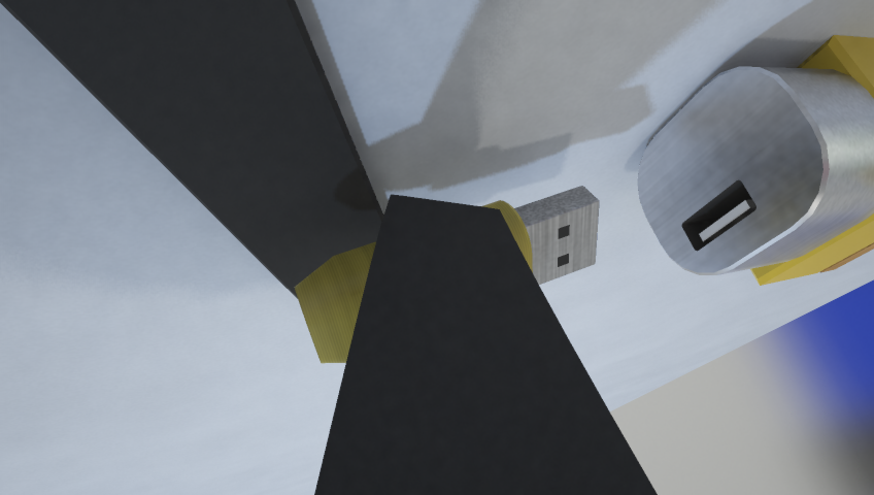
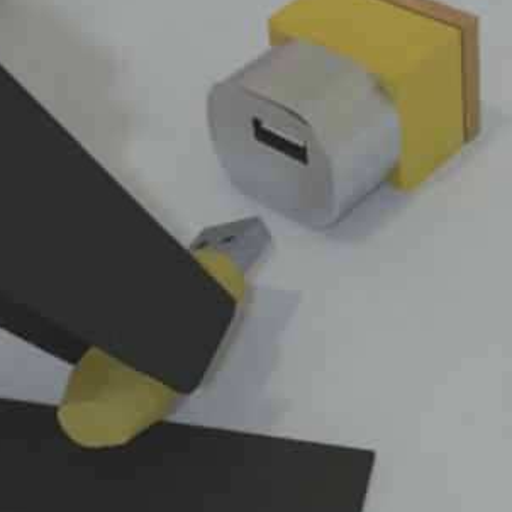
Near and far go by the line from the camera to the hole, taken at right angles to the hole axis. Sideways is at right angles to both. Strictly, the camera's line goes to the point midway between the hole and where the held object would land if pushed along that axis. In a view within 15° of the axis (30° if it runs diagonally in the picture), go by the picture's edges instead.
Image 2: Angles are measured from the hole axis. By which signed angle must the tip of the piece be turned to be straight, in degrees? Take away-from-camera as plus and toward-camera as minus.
-15°

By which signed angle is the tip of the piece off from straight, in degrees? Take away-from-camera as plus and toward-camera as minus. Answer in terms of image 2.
+15°

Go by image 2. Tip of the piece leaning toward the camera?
No

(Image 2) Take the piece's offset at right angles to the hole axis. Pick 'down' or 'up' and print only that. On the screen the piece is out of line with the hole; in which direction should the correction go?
up

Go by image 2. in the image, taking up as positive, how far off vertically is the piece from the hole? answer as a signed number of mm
-8 mm

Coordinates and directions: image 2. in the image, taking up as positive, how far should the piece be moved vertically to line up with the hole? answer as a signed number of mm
+8 mm

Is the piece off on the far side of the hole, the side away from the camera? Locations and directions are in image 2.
No

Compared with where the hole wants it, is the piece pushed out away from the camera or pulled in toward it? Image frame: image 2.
Pulled in

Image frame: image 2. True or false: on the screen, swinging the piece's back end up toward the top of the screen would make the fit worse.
False

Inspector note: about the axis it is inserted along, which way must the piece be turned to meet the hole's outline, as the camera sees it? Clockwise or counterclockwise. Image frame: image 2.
clockwise
